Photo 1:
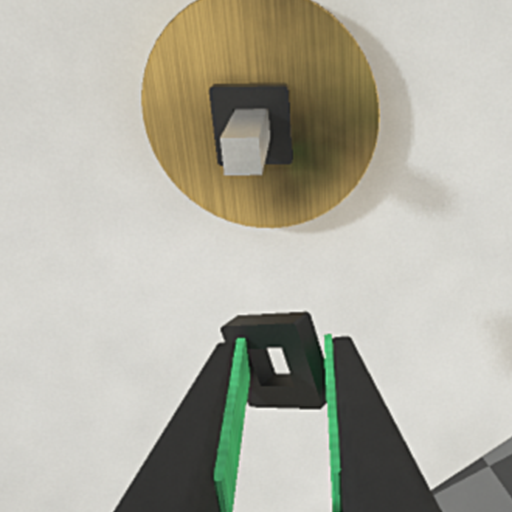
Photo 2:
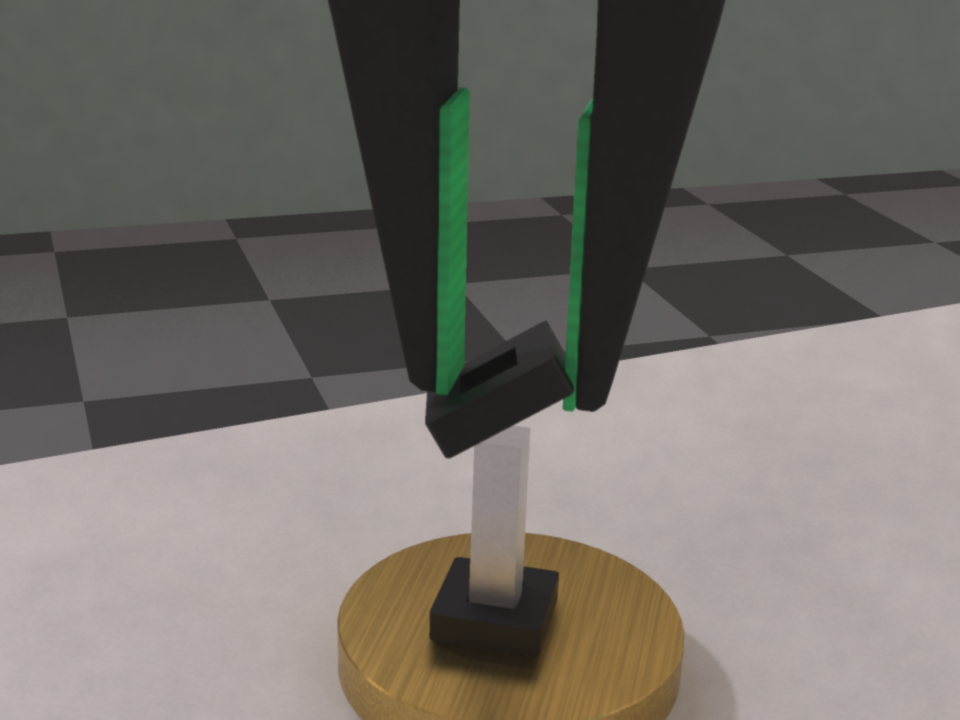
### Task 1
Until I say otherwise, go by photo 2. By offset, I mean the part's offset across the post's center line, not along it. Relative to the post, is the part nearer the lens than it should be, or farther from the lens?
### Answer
Nearer

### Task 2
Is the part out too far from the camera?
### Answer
No

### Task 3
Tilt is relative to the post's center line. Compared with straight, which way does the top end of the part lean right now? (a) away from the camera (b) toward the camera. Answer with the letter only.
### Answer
a

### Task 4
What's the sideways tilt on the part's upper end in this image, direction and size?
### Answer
Left, 31°

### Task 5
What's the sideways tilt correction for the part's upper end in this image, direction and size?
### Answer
Right, 31°
